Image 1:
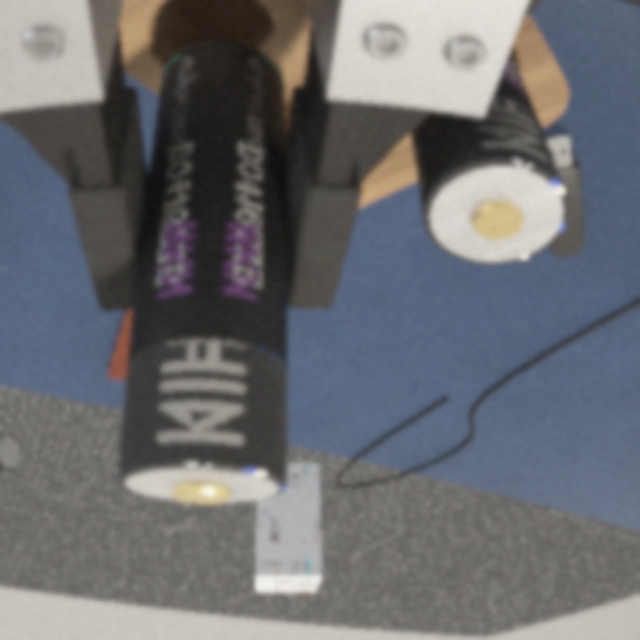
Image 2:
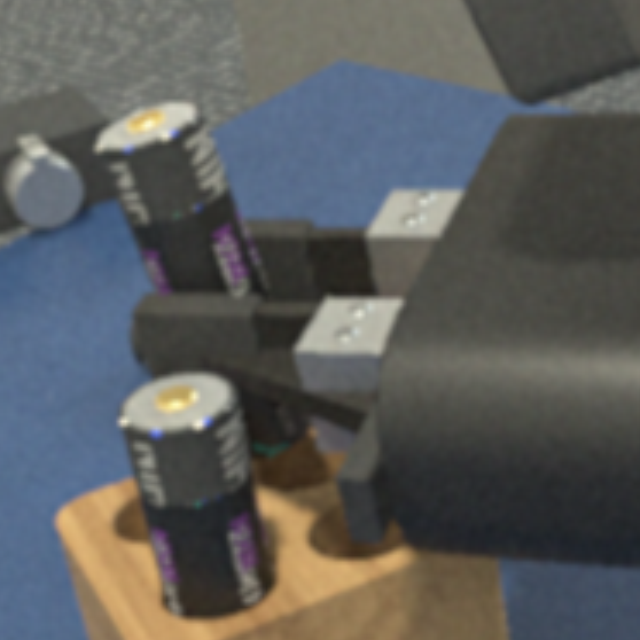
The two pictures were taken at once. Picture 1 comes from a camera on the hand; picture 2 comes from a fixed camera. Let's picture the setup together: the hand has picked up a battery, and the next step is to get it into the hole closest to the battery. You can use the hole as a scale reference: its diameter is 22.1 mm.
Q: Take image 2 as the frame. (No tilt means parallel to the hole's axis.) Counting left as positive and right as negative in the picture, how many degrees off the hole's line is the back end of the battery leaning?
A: 8.6°
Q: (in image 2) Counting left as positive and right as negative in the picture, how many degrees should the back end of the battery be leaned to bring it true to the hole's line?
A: -8.6°
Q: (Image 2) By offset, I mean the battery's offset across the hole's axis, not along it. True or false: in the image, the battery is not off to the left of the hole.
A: False
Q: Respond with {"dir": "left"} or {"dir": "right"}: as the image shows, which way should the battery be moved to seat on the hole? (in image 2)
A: {"dir": "right"}
